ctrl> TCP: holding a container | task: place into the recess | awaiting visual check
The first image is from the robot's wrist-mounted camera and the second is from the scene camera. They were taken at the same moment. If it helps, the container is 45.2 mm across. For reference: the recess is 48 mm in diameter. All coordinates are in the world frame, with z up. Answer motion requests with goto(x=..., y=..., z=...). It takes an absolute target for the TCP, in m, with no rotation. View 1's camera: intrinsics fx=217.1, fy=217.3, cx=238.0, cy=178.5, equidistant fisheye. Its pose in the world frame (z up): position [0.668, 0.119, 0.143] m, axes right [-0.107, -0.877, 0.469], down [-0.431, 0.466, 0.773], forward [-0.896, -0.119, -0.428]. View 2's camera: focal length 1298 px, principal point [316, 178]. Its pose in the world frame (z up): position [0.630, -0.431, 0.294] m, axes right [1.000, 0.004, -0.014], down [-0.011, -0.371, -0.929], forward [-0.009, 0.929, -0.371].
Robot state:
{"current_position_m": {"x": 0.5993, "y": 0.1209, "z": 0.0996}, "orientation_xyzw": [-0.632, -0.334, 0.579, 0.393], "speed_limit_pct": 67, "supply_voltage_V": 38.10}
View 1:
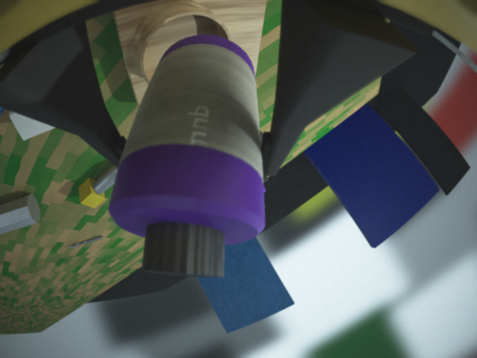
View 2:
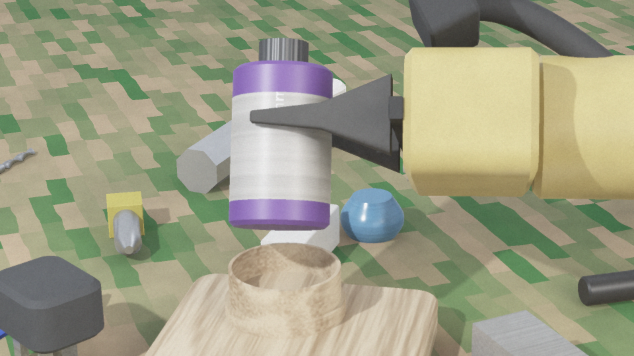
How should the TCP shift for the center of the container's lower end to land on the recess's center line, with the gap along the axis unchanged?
goto(x=0.6012, y=0.1226, z=0.0996)

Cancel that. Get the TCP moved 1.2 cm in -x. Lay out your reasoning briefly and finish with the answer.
Now at {"x": 0.5993, "y": 0.1209, "z": 0.0996}
Move by {"x": -0.0120, "y": 0.0000, "z": 0.0000}
x: 0.5993 - 0.0120 = 0.5873
y: 0.1209 + 0.0000 = 0.1209
z: 0.0996 + 0.0000 = 0.0996
Answer: goto(x=0.5873, y=0.1209, z=0.0996)
